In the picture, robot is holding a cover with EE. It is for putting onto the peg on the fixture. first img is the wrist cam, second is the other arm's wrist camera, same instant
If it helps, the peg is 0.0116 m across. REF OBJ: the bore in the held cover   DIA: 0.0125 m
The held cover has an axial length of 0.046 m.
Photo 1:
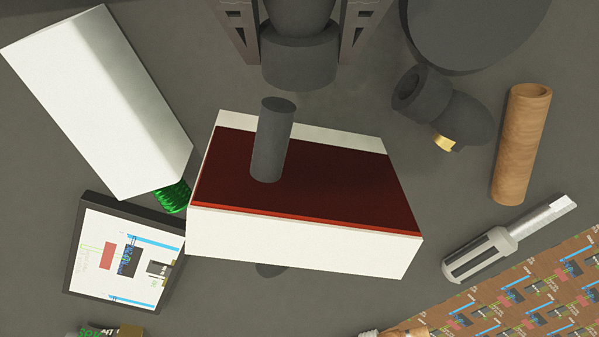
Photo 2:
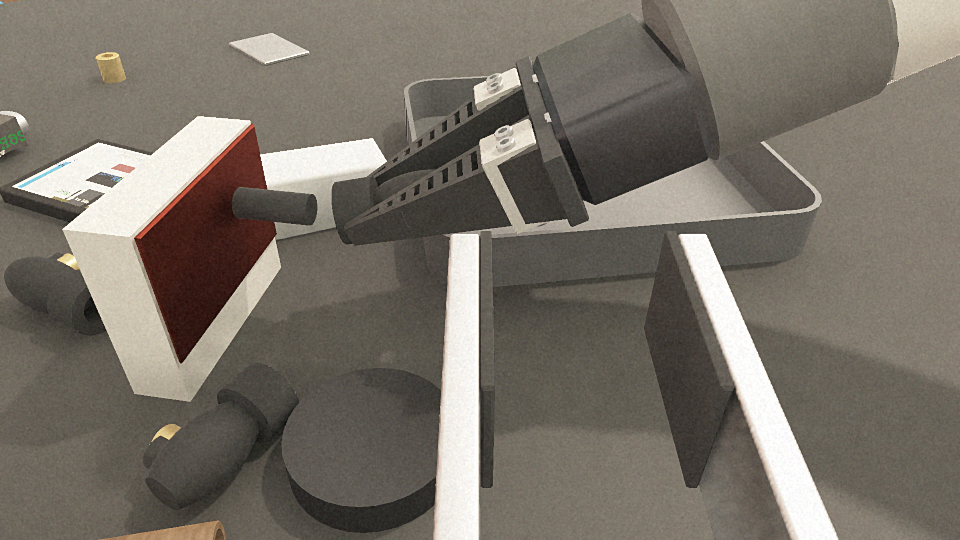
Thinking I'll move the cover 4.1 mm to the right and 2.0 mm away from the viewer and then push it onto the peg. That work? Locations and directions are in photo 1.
No. That move goes the wrong way. Tilt the cover's rear end 11° to the right and 11° away from the viewer, pivoting on its leading end. Move the cover 4.1 mm to the left and 2.0 mm away from the viewer. Then push it straight on.
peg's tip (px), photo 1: (279, 104)
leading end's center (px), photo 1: (299, 72)
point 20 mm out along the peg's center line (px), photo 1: (291, 43)
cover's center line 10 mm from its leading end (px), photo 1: (299, 40)
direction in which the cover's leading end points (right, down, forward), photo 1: [0.00, 0.72, 0.70]
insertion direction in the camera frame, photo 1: [-0.21, 0.80, 0.56]
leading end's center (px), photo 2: (340, 213)
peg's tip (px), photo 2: (311, 209)
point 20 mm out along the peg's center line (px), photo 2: (364, 215)
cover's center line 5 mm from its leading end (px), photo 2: (354, 211)
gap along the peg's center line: 12.8 mm
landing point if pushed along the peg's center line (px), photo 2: (306, 209)
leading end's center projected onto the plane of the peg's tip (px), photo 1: (291, 110)
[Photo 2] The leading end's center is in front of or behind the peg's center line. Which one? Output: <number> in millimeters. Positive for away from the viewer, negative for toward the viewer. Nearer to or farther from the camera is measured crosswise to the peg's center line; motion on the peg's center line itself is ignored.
-4.6
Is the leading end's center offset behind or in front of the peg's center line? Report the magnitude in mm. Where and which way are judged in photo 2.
4.6 mm in front
